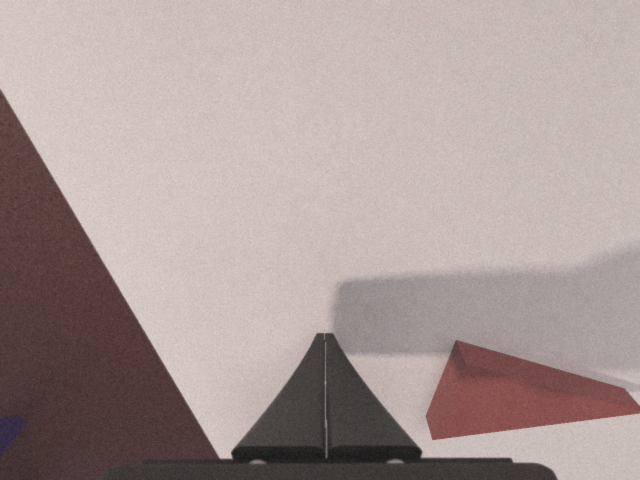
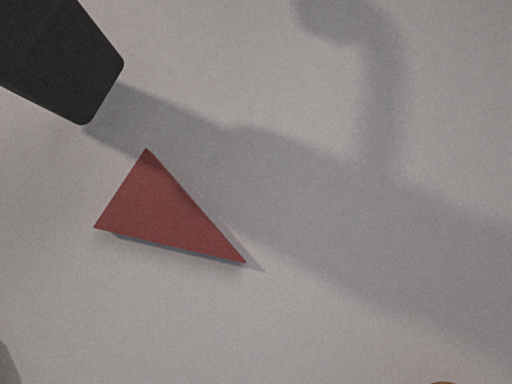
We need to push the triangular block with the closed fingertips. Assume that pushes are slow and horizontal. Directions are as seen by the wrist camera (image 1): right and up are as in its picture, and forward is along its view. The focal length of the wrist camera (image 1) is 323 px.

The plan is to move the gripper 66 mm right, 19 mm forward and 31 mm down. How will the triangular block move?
It slides along with almost no turn.

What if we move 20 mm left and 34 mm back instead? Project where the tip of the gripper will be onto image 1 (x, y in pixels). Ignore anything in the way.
[262, 371]

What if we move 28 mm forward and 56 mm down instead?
[324, 433]
